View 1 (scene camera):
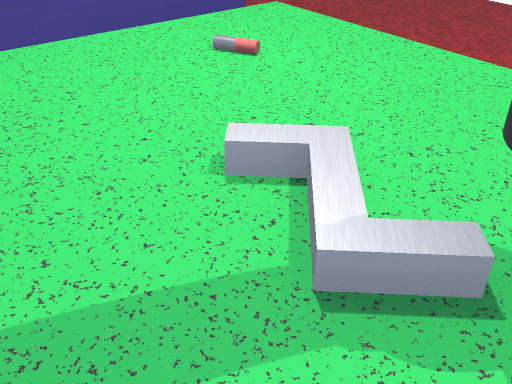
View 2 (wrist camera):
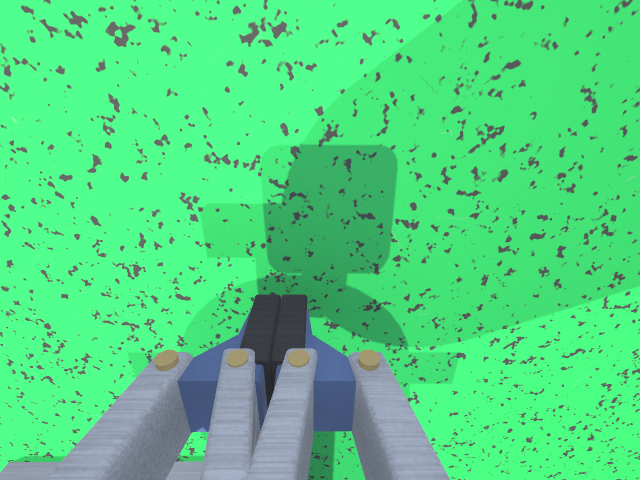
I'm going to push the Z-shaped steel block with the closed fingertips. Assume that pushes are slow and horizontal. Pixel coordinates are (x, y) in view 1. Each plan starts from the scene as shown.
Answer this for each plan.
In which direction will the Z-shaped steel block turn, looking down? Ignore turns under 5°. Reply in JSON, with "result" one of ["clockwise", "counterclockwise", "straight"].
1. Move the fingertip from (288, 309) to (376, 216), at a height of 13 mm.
{"result": "counterclockwise"}
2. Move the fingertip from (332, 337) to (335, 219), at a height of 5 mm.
{"result": "straight"}
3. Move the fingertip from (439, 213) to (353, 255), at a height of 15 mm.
{"result": "clockwise"}
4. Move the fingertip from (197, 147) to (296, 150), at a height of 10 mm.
{"result": "clockwise"}
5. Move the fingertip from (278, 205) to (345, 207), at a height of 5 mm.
{"result": "straight"}
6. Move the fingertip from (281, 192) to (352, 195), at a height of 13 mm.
{"result": "straight"}
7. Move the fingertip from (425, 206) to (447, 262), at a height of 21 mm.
{"result": "clockwise"}
